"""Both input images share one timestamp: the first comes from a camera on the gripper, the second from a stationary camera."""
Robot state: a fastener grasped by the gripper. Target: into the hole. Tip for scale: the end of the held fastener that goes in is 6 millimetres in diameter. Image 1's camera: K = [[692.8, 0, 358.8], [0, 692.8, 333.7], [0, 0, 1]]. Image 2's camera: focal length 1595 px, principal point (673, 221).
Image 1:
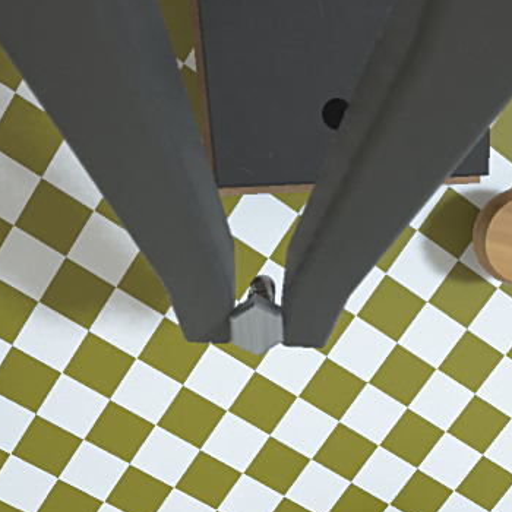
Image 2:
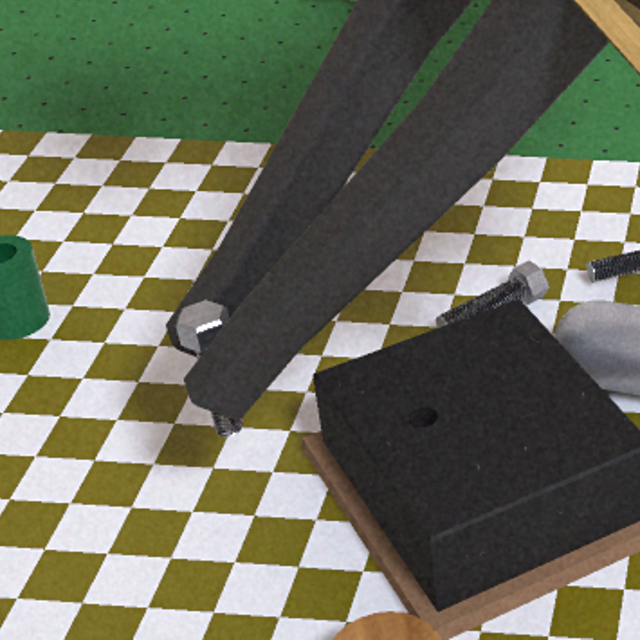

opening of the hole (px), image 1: (337, 114)
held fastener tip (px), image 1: (262, 286)
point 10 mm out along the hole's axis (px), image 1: (341, 113)
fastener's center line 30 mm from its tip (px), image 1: (256, 328)
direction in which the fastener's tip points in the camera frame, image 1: [-0.09, -0.32, 0.94]
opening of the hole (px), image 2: (423, 417)
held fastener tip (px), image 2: (229, 428)
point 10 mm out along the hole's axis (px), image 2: (419, 382)
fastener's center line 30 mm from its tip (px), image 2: (202, 318)
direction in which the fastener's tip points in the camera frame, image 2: [0.03, 0.82, 0.57]
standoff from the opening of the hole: 0.2 mm
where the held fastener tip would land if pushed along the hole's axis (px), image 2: (229, 429)
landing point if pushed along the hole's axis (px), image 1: (262, 286)

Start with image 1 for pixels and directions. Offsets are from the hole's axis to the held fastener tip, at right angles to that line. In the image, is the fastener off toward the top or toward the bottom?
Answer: Bottom

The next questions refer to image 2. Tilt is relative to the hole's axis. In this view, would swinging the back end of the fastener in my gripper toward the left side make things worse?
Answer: Yes

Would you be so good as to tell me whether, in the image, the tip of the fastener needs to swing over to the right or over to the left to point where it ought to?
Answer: It needs to swing 2° over to the left.
